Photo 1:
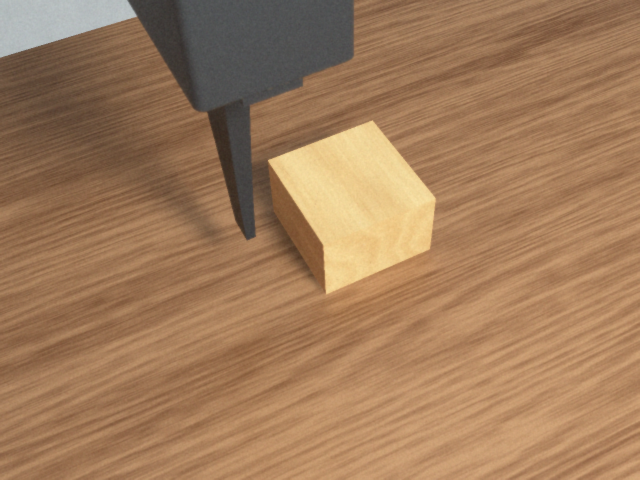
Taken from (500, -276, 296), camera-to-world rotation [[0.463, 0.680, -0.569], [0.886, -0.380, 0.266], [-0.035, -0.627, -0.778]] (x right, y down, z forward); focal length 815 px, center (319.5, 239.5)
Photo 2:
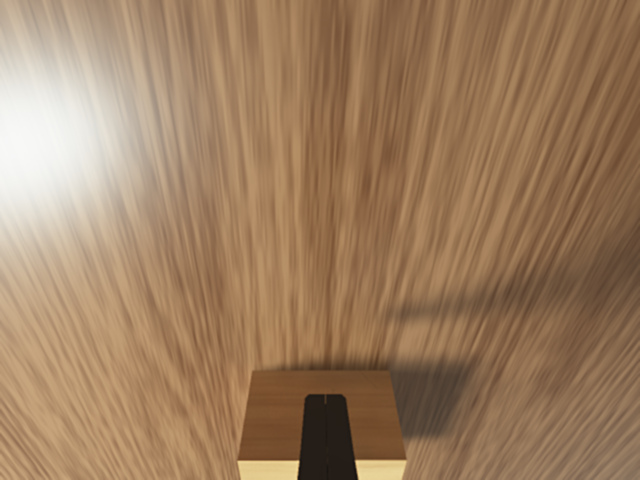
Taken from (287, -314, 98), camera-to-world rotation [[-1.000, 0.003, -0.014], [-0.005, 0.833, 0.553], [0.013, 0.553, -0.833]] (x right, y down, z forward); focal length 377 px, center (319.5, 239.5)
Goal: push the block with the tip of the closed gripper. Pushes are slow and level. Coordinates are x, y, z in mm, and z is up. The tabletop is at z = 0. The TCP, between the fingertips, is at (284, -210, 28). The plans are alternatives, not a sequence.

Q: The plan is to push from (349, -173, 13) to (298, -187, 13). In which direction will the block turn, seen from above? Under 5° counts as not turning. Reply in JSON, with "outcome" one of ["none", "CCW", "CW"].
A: {"outcome": "CW"}

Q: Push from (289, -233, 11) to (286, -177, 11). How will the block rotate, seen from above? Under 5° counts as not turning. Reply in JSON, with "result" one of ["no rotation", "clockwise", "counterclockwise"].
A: {"result": "no rotation"}

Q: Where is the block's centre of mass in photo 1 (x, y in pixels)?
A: (349, 205)

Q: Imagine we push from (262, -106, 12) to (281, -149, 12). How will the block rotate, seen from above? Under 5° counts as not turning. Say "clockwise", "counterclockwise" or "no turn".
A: no turn

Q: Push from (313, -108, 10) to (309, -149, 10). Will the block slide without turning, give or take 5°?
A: No

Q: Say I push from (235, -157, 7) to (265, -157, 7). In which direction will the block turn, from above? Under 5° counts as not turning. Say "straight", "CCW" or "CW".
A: straight

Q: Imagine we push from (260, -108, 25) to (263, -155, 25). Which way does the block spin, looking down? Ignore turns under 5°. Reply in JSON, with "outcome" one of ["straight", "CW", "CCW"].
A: {"outcome": "CCW"}

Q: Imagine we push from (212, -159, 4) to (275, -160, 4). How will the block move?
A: It slides along with almost no turn.

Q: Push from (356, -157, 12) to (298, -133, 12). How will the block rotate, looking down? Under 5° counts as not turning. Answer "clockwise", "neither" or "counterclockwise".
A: counterclockwise

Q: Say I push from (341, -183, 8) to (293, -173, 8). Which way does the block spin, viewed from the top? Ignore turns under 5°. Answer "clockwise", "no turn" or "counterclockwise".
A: clockwise
